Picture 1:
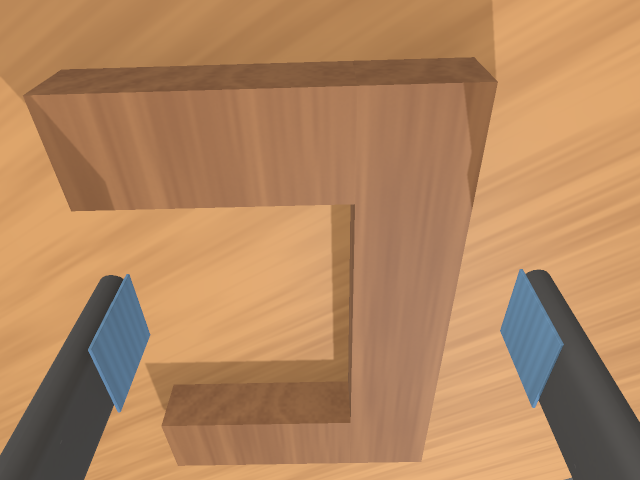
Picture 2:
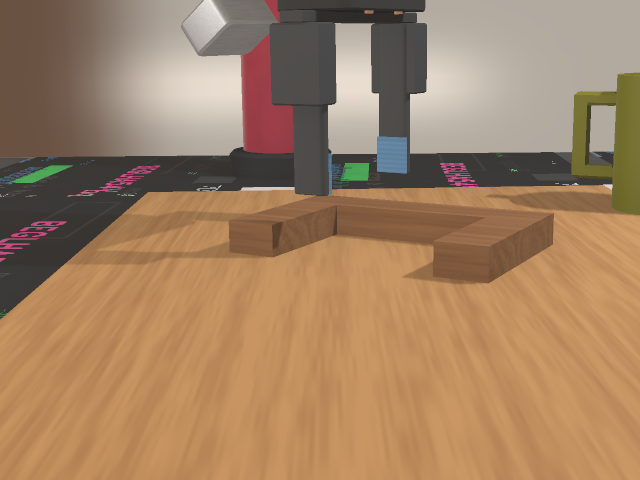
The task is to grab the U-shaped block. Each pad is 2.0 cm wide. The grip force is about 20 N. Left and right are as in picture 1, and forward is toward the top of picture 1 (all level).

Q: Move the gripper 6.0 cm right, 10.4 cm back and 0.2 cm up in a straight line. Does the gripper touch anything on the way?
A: No.
